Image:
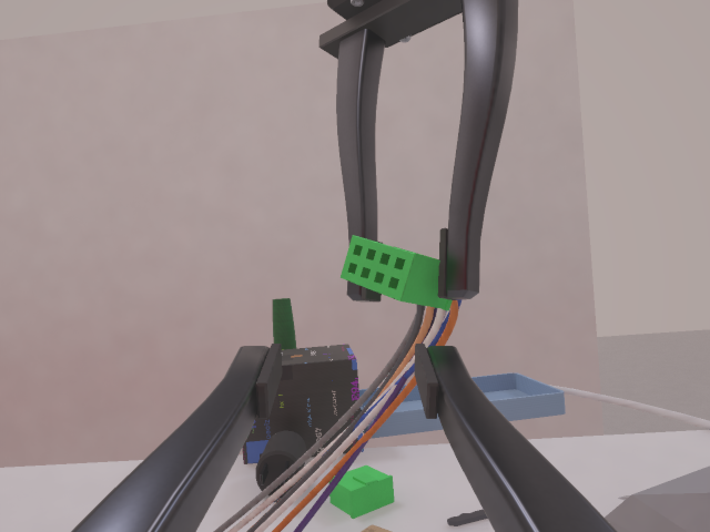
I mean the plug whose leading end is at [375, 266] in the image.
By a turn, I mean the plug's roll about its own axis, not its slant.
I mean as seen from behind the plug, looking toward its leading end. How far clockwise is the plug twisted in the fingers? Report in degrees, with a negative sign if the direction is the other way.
-18
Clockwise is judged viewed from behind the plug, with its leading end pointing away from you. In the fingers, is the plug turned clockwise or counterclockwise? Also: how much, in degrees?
Counterclockwise, 18°
